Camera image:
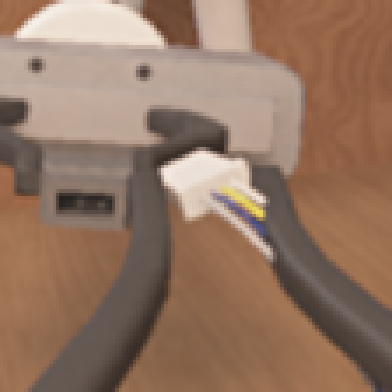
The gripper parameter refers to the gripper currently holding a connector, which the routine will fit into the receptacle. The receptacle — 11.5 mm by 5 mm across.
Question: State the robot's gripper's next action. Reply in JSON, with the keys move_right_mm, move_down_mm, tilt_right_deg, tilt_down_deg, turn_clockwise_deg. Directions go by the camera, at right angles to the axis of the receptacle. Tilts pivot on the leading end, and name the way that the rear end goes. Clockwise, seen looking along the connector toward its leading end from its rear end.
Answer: {"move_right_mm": -16.5, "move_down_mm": 9.9, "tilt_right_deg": -21, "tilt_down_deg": -1, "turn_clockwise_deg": 23}

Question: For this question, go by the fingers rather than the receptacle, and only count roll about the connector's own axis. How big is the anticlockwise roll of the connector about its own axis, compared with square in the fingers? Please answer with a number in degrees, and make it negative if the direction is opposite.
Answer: 16

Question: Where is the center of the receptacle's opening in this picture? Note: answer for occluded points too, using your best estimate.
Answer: [85, 204]

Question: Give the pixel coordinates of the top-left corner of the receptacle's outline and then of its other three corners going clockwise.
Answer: [56, 190], [115, 194], [114, 219], [55, 215]

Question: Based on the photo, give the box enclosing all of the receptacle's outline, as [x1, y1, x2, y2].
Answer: [55, 190, 115, 219]

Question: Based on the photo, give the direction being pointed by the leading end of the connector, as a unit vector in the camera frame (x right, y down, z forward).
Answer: [-0.33, -0.03, 0.94]

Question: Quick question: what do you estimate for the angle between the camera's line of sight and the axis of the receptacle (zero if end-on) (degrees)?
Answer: 12°

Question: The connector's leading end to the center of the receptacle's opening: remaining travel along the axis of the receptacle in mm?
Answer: Can't tell exactly from nearly end-on: about 15 to 37 mm. A side view would help.

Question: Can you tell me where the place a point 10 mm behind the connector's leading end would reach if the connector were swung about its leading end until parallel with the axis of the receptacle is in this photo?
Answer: [184, 184]

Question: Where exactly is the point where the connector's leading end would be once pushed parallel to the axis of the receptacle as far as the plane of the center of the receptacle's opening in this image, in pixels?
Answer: [171, 154]
